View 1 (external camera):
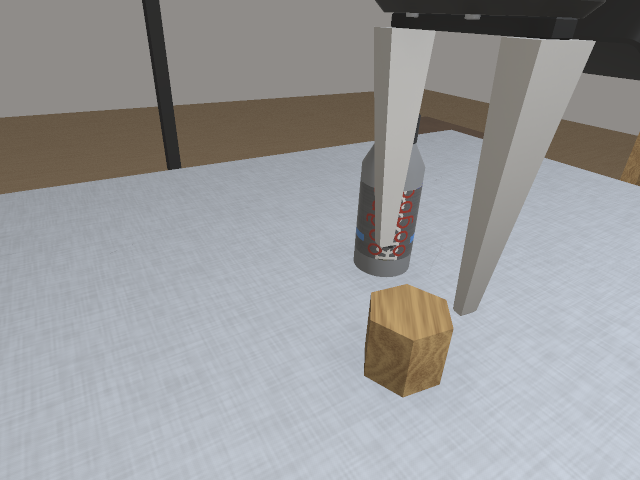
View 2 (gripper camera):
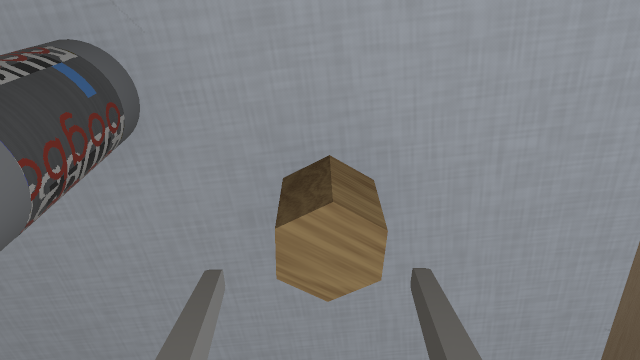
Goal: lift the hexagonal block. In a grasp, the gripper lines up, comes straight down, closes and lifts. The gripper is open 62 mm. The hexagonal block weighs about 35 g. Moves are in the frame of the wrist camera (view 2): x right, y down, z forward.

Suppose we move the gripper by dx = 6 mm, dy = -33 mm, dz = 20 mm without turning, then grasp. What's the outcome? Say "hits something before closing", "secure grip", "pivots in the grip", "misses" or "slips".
slips
